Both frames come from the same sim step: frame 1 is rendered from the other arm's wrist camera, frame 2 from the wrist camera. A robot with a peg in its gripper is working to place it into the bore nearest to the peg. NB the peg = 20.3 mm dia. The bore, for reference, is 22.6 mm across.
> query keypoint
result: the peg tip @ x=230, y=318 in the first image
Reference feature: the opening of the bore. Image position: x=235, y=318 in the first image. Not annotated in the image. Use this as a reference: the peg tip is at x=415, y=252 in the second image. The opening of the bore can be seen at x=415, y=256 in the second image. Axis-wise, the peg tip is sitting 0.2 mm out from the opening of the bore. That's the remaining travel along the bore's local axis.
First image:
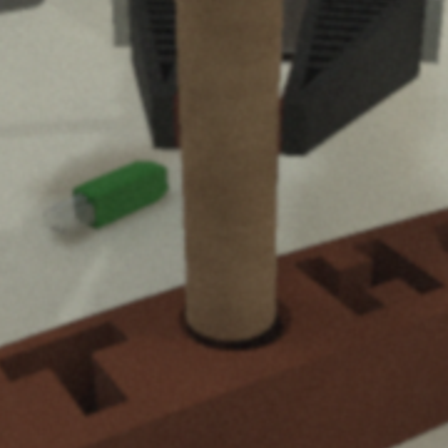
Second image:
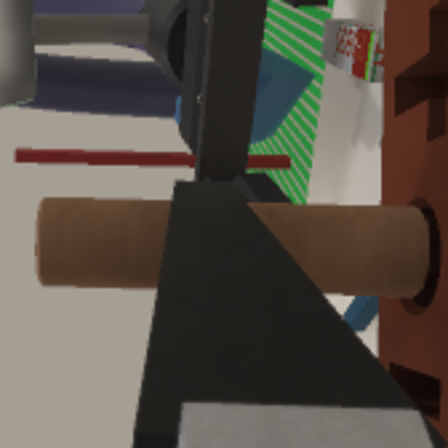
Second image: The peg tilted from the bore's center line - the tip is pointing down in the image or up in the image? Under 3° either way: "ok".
ok
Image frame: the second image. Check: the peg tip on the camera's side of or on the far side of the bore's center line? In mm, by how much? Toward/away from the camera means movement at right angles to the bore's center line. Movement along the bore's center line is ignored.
0 mm
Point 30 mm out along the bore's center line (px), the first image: x=235, y=203
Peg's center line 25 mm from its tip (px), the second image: x=302, y=248
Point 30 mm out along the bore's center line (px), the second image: x=280, y=252
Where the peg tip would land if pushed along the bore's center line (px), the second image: x=415, y=252
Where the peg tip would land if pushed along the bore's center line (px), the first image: x=230, y=319
